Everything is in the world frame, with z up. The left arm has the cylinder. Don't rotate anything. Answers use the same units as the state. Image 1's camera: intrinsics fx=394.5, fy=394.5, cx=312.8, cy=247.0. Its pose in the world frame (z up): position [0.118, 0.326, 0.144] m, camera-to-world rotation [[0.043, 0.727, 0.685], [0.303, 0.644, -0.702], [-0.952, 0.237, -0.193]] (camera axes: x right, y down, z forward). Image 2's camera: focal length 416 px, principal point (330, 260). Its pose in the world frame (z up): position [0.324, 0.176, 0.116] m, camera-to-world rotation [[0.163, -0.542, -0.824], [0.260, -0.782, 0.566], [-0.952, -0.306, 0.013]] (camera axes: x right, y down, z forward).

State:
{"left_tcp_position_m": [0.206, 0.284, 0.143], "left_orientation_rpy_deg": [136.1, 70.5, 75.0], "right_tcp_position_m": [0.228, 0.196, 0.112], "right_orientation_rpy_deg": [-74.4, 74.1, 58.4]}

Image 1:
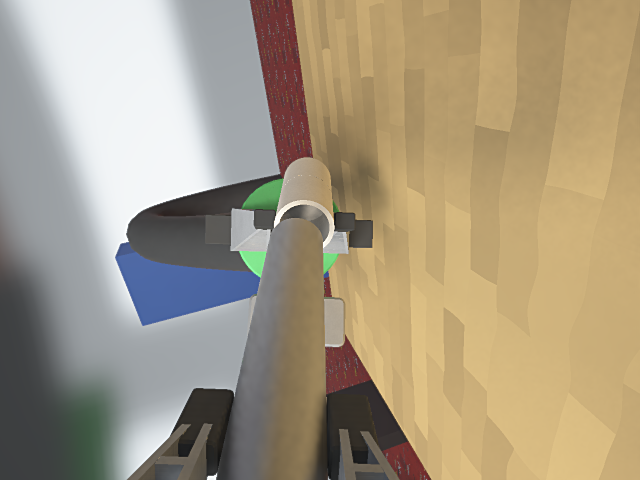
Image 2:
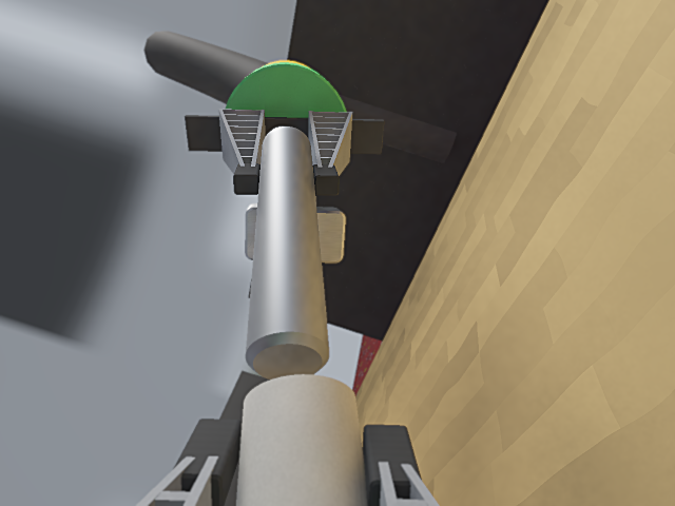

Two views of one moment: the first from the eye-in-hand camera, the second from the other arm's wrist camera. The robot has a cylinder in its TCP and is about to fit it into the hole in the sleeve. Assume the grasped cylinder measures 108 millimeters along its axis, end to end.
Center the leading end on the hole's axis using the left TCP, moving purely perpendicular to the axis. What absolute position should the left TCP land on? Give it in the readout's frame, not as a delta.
[0.206, 0.285, 0.140]
